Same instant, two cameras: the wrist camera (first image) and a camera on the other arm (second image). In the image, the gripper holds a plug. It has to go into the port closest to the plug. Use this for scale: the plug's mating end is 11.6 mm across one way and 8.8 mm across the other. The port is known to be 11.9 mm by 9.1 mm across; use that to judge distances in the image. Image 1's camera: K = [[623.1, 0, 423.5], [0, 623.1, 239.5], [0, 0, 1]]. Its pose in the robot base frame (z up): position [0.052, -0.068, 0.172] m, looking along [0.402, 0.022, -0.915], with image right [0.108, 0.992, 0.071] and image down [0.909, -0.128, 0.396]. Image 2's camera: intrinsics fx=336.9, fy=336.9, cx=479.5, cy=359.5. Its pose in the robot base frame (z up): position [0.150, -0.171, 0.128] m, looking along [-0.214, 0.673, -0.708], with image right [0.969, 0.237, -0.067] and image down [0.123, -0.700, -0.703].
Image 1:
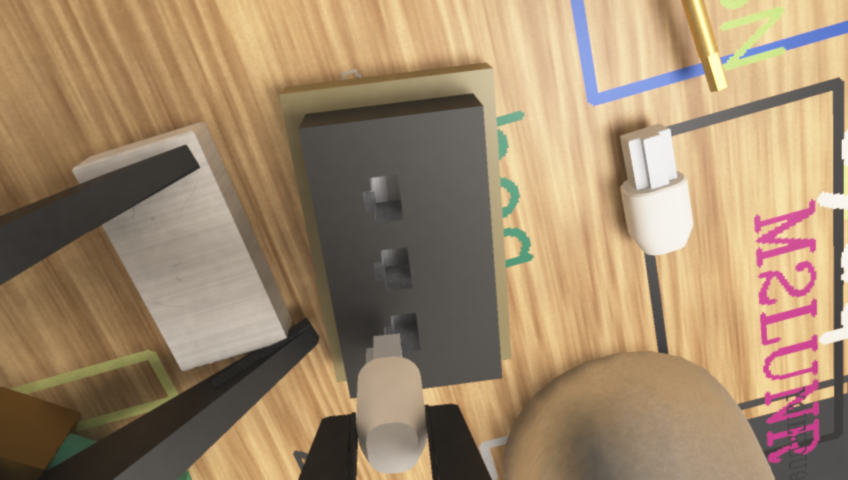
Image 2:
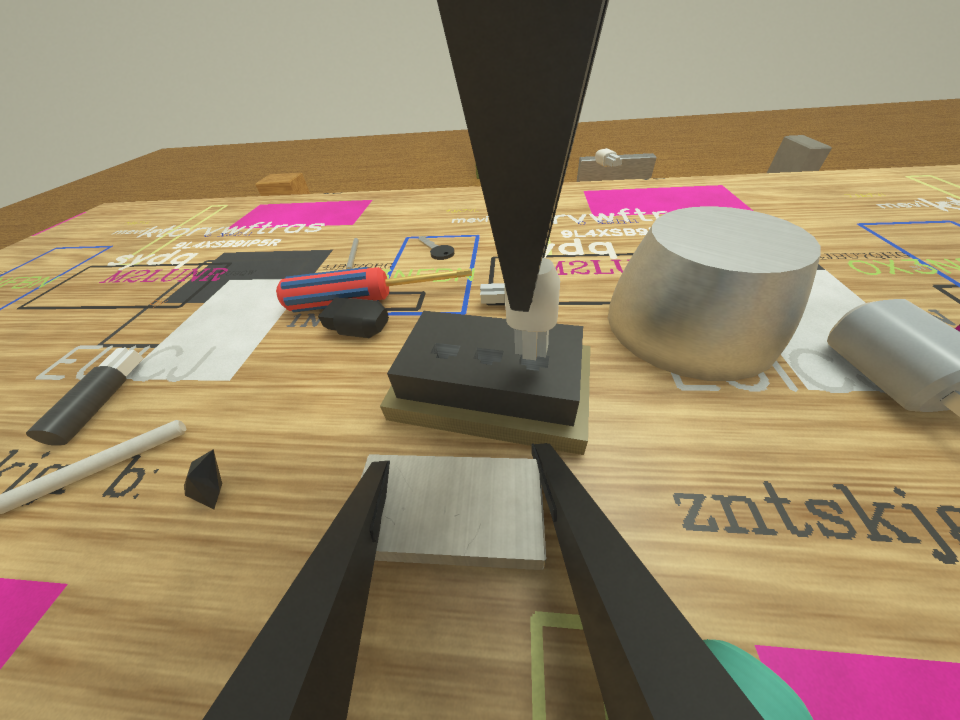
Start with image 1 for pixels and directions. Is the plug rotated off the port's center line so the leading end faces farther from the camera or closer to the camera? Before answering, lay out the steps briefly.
If it were straight, the plug would be seen about 34° from end-on
It's seen about 31° from end-on
Its tail end leans 34 - 31 = 3° closer to the camera, so its leading end points farther from the camera
Final answer: farther
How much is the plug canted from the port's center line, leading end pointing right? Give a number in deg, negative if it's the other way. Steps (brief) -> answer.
Leading end at (388, 354)
30 mm back along its center line: (392, 429)
If it were straight, that would be at (391, 434)
The difference has a component of 0.8 px right
At about 4.75 px/mm, that's 0.8 / 4.75 = 0.2 mm
Its tail end leans asin(0.2 / 30) = 0° that way
Final answer: 0
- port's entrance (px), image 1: (405, 333)
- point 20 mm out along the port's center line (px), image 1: (409, 377)
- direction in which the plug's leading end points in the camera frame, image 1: [-0.08, -0.36, 0.93]
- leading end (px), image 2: (531, 350)
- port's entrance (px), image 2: (534, 360)
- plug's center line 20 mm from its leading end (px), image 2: (531, 307)
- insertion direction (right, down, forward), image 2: [0.07, 0.70, 0.71]
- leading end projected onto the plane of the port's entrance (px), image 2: (530, 368)
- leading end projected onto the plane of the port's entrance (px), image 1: (388, 333)
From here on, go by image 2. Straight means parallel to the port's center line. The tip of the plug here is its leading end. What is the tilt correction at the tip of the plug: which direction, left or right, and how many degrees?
Left, 2°
